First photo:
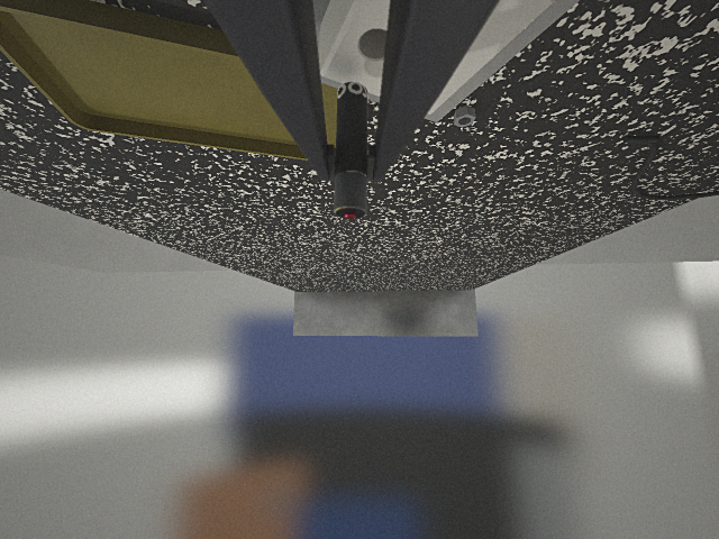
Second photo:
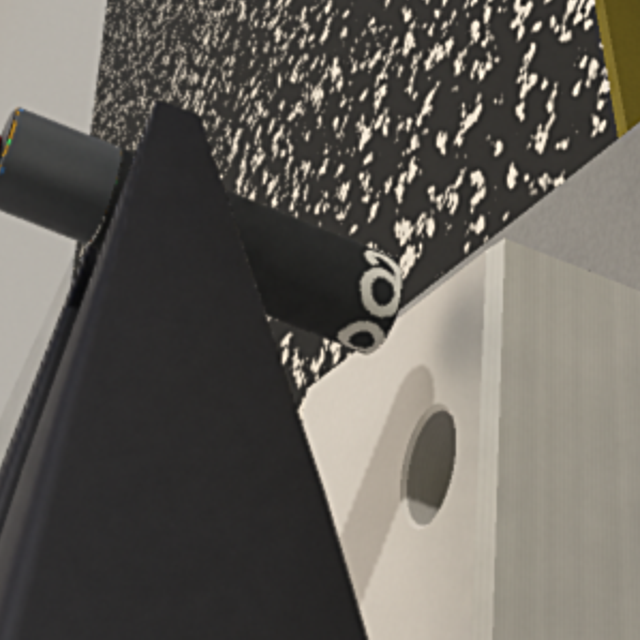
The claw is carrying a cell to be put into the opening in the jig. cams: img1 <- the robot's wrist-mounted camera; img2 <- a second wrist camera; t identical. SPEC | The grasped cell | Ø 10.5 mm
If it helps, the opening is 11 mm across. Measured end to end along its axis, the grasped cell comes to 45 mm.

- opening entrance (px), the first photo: (376,45)
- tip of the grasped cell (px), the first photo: (352,92)
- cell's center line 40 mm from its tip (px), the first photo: (350,201)
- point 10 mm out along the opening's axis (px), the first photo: (376,73)
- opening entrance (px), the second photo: (427,465)
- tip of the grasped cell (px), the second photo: (381,305)
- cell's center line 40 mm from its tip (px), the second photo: (32,167)
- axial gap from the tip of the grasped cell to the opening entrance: 7.2 mm
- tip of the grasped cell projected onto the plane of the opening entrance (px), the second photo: (444,330)
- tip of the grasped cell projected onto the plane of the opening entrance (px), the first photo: (352,73)

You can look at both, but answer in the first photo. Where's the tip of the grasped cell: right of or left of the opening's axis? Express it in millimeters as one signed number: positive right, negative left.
-7.8

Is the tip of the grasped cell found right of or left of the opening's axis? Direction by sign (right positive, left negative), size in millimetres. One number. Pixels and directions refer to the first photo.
-7.8

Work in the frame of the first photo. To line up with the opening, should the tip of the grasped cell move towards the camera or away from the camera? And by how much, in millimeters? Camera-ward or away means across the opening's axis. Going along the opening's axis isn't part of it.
towards, 11.2 mm

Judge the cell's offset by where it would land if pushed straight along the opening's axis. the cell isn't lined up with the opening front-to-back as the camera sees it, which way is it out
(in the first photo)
back, away from the camera

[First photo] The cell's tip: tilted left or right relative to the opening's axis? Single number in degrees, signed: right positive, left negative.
1

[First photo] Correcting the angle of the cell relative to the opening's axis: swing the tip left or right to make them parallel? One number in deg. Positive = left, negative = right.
1
